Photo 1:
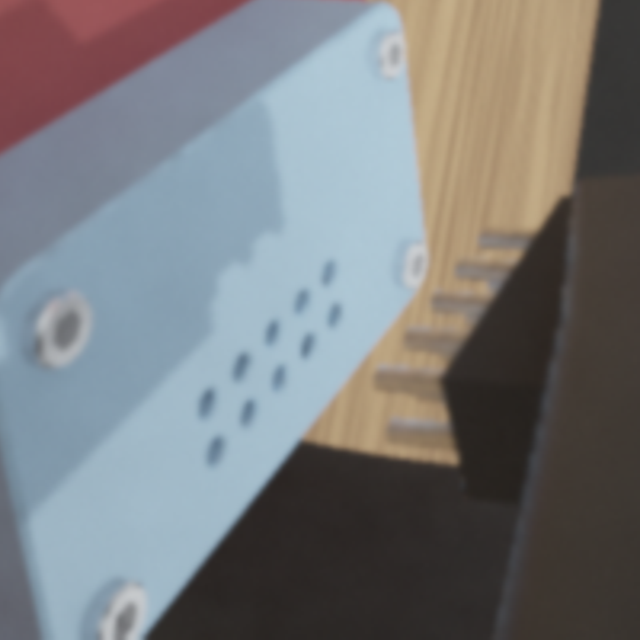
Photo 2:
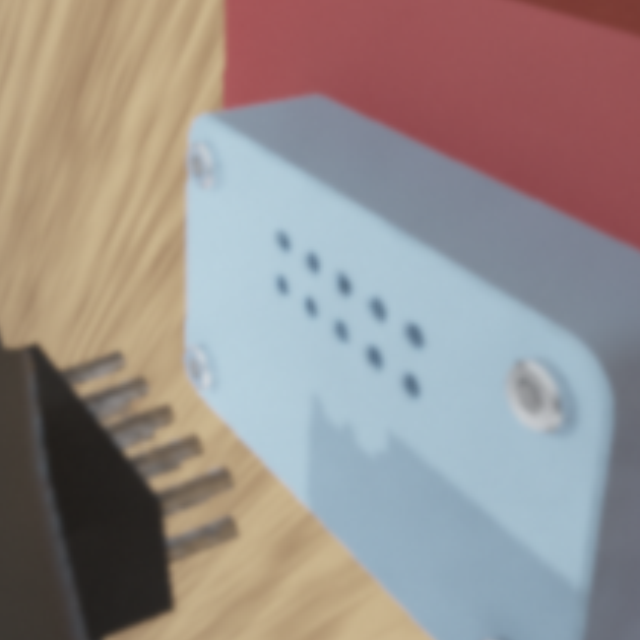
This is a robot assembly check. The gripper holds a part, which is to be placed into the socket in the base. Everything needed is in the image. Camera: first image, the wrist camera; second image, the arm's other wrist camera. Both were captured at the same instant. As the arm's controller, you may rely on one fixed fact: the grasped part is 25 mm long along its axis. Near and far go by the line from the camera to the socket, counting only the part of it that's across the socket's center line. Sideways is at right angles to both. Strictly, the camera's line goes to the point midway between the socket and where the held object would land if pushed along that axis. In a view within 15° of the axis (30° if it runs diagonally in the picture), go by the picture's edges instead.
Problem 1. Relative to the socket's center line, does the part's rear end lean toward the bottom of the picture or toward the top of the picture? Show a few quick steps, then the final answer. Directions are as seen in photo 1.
Leading end at (440, 326)
10 mm back along its center line: (543, 333)
If it were straight, that would be at (544, 343)
The difference has a component of 9.9 px toward the top of the picture
At about 12.38 px/mm, that's 9.9 / 12.38 = 0.8 mm
Its rear end leans asin(0.8 / 10) = 5° that way, so its leading end points toward the bottom of the picture
Final answer: Up

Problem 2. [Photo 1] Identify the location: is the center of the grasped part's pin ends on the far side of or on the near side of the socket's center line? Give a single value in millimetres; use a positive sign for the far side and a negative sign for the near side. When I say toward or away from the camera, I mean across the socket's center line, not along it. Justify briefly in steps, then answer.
Photo 1: leading end at (440, 326), socket at (277, 356)
Photo 2: leading end at (173, 436), socket at (341, 309)
Let g be the gap along the axis, d the offset away from photo 1's camera, and s the offset downward in photo 1
s ≈ -4.8 mm
In photo 1 it looks 13.2 mm out along the axis: 0.86 g + 0.51 d + 0.01 s = 13.2
In photo 2 it looks 7.6 mm across the axis (down is positive): -0.97 d - 0.26 s = 7.6
Solving: g = 19.3 mm, d = -6.5 mm
Final answer: -6.5

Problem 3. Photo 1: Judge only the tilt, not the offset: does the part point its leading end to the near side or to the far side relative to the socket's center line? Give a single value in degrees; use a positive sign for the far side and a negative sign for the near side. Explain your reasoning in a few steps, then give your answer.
Leading end at (440, 326)
10 mm back along its center line: (543, 333)
If it were straight, that would be at (544, 343)
The difference has a component of 2.6 px to the near side
At about 3.86 px/mm, that's 2.6 / 3.86 = 0.7 mm
Its rear end leans asin(0.7 / 10) = 4° that way, so its leading end points to the far side
Final answer: 4

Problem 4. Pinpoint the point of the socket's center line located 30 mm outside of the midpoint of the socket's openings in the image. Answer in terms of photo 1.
(565, 407)

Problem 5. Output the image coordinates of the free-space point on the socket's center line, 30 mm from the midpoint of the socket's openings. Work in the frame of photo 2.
(56, 376)

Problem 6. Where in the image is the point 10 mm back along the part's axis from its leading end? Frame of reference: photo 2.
(75, 471)

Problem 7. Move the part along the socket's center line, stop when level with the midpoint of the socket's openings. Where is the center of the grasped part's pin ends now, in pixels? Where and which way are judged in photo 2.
(349, 389)

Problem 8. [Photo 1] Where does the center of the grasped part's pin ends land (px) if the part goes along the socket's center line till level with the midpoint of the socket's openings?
(255, 296)
